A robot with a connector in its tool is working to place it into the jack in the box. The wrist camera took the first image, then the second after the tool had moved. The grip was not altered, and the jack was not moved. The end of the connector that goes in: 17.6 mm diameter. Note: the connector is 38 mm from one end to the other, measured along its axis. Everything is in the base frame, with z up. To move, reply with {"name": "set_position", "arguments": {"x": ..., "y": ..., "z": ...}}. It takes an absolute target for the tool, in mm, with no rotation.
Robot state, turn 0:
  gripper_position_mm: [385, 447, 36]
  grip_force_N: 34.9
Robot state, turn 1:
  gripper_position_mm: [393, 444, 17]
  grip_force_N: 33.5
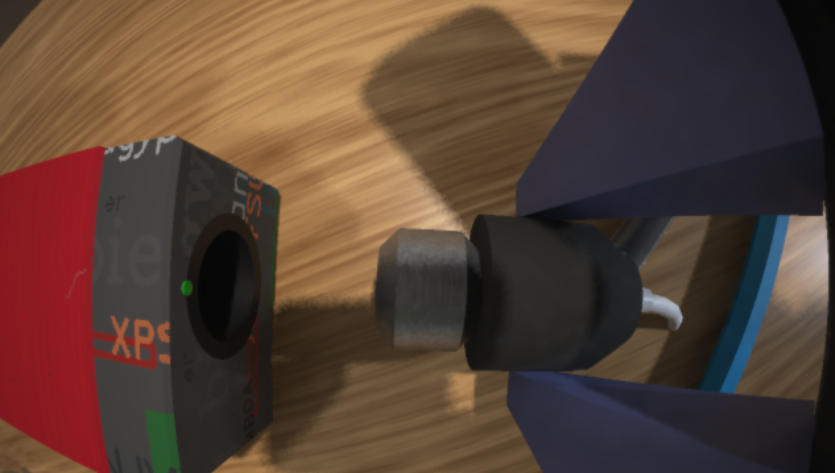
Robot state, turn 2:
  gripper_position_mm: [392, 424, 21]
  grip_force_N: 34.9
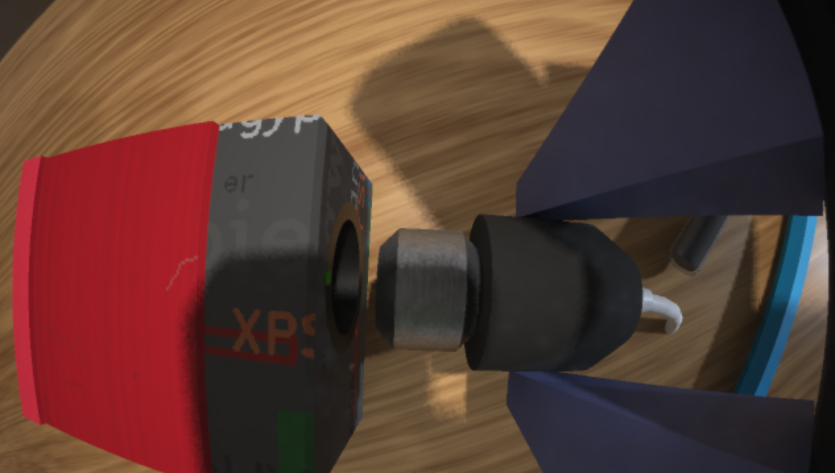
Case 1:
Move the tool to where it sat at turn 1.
{"name": "set_position", "arguments": {"x": 393, "y": 444, "z": 17}}

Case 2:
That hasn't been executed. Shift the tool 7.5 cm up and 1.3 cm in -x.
{"name": "set_position", "arguments": {"x": 379, "y": 424, "z": 96}}
